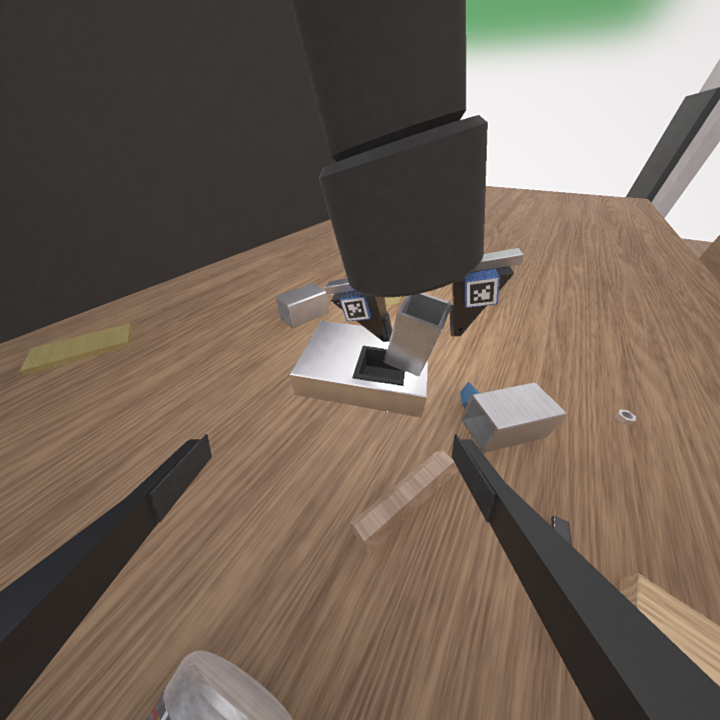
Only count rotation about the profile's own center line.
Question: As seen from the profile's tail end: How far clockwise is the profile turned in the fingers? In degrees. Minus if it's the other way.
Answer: 14.7
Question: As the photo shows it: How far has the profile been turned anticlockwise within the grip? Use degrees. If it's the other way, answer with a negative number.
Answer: -14.7
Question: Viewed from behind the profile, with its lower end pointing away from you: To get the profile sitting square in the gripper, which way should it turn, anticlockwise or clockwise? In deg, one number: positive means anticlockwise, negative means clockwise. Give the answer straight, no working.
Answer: 14.7
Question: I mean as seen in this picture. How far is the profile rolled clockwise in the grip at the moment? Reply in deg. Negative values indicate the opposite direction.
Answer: 14.7
